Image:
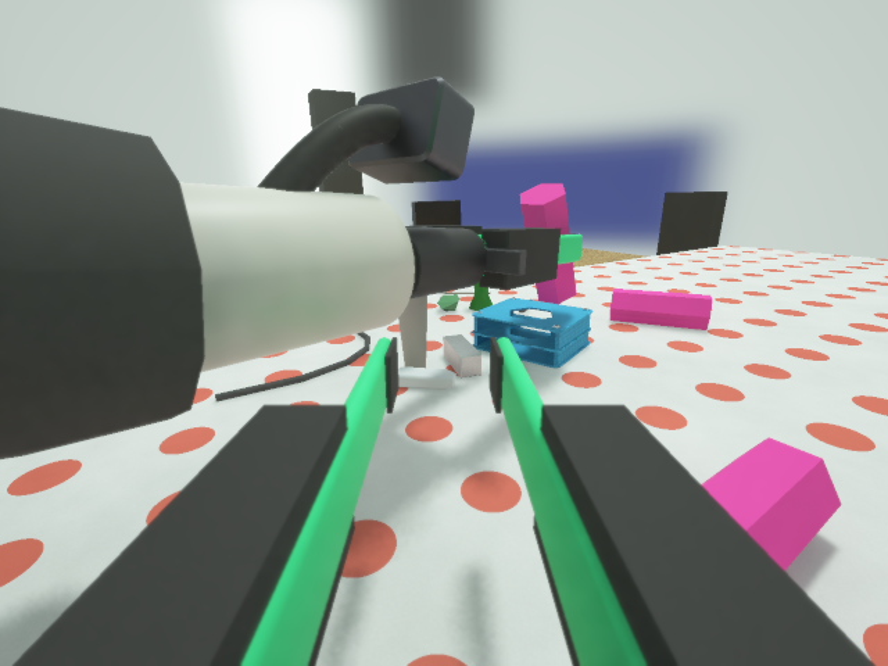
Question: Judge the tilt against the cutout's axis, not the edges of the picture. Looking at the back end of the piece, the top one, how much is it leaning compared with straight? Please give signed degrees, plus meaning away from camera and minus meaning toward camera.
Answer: -24°

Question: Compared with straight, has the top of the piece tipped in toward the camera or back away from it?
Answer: It has tipped 24 degrees in toward the camera.

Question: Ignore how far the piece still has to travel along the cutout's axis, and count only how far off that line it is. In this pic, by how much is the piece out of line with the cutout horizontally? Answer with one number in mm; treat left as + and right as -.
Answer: -18.4 mm

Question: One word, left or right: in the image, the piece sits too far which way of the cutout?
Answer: right

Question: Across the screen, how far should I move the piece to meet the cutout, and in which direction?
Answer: 18.4 mm to the left

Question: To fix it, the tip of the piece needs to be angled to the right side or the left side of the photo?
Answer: It needs to be angled to the left side.

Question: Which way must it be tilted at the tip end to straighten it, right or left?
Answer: left

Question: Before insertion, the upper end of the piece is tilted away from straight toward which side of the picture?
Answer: Left
